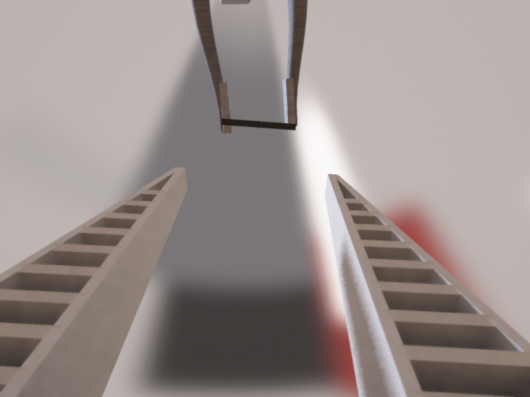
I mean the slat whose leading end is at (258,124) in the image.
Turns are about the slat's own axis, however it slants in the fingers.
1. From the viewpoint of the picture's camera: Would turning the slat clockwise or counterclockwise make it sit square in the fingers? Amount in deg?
8 deg counterclockwise
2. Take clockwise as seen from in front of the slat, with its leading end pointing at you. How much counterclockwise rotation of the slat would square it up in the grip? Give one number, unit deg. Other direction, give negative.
8
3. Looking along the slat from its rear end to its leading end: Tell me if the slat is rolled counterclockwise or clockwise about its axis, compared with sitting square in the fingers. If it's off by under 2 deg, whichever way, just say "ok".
counterclockwise
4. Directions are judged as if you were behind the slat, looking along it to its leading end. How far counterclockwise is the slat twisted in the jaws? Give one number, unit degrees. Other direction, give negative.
8
